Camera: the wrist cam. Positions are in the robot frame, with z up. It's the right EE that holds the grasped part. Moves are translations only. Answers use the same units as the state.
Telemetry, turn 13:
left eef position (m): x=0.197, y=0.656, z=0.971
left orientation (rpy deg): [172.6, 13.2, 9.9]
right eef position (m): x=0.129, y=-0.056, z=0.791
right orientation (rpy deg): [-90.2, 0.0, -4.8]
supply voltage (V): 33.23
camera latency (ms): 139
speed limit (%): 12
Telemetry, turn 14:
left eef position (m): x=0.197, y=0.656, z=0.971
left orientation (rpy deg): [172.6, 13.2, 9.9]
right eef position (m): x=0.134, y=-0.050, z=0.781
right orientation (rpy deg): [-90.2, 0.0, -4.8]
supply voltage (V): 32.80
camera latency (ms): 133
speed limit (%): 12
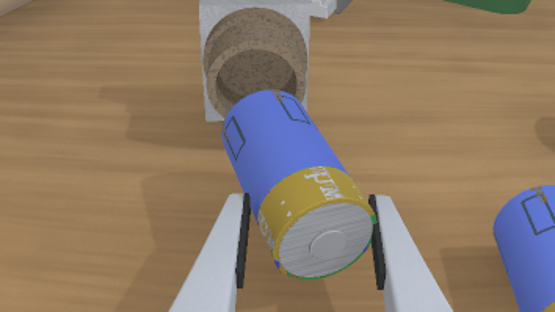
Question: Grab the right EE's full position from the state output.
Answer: x=0.134, y=-0.050, z=0.781
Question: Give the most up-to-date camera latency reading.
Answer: 133 ms
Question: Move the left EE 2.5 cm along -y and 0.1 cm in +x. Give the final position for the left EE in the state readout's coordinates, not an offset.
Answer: x=0.198, y=0.631, z=0.971
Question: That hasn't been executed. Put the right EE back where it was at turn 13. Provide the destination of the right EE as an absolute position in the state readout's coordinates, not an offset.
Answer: x=0.129, y=-0.056, z=0.791
